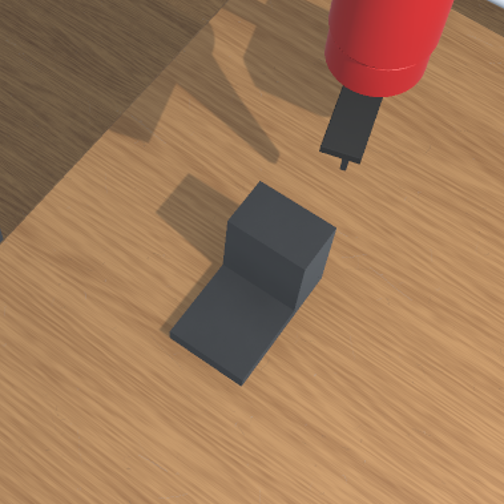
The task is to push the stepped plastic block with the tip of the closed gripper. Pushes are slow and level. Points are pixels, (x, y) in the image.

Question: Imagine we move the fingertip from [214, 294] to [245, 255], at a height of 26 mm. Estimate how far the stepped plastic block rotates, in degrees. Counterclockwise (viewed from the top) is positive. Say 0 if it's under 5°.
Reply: -18
